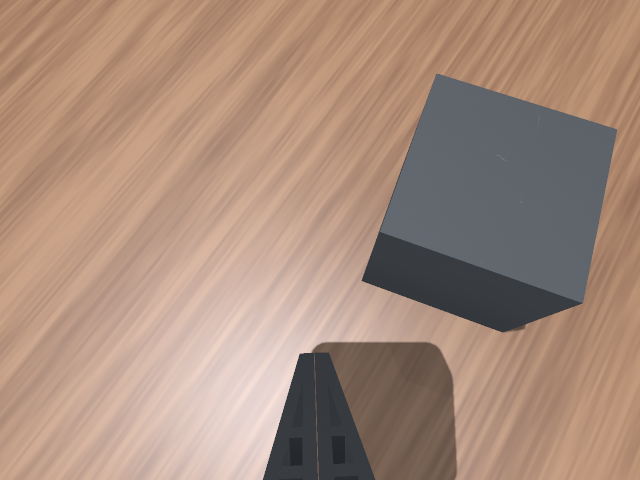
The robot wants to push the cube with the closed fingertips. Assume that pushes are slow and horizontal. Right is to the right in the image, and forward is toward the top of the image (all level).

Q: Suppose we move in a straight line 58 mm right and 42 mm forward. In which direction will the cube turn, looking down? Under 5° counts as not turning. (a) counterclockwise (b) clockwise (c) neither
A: a

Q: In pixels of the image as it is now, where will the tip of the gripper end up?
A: (508, 228)

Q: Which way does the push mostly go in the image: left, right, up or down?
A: right

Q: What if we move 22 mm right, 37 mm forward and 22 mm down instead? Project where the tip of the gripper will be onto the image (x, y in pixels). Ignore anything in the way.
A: (379, 263)

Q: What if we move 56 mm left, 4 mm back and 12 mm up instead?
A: (81, 386)

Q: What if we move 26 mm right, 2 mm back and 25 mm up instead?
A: (432, 373)
